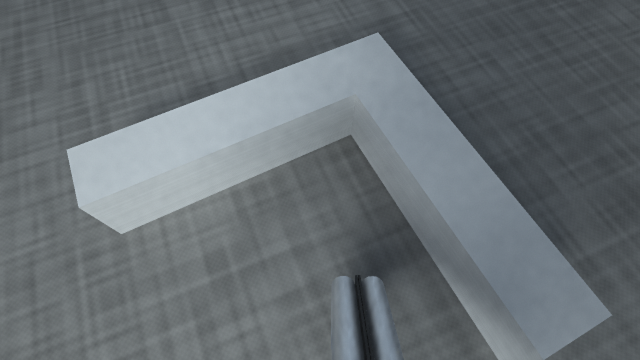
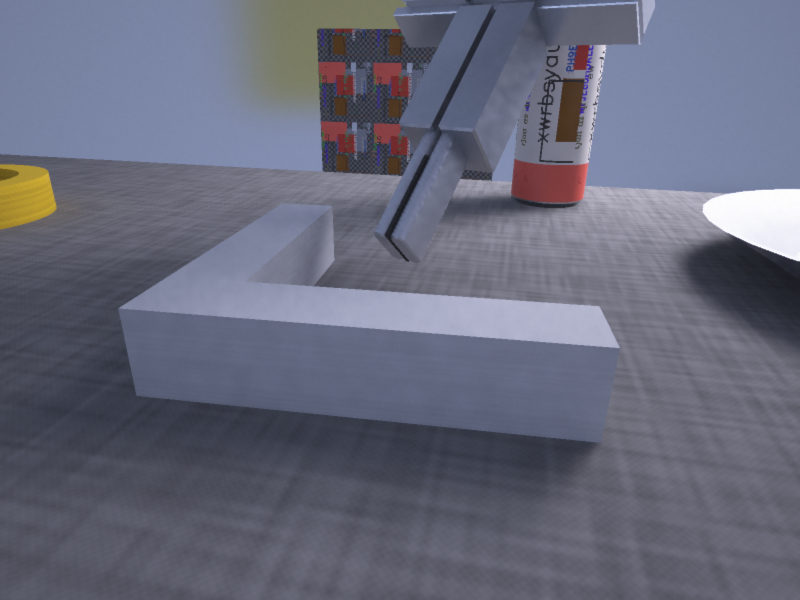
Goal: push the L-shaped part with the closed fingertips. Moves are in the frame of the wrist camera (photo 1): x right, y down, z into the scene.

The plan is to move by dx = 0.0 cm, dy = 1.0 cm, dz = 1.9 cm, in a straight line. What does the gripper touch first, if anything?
The table

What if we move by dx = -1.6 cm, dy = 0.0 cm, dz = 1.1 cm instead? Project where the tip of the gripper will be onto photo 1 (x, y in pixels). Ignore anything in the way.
[306, 295]

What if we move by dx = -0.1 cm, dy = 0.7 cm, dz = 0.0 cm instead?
[354, 329]

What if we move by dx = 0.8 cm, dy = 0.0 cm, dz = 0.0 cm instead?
[381, 306]

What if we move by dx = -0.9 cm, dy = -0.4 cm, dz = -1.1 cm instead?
[327, 307]
